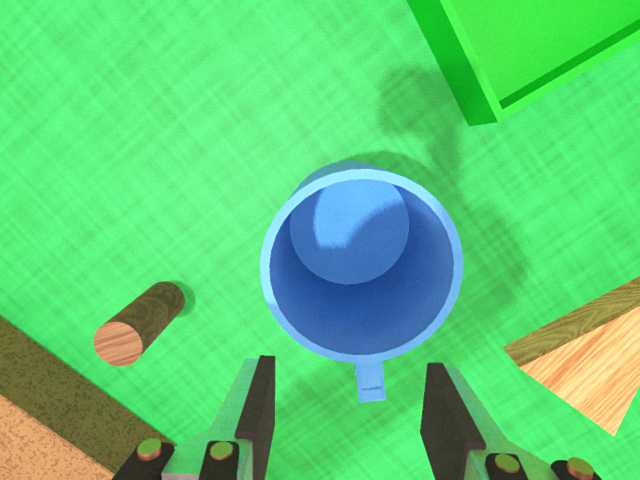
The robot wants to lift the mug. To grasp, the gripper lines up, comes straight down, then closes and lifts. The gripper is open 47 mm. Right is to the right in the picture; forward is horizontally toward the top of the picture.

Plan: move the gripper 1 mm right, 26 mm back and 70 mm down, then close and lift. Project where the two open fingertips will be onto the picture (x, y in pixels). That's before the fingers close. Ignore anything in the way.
[295, 354] and [388, 358]

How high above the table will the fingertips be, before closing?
49 mm

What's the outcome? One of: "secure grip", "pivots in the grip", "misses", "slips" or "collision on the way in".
secure grip
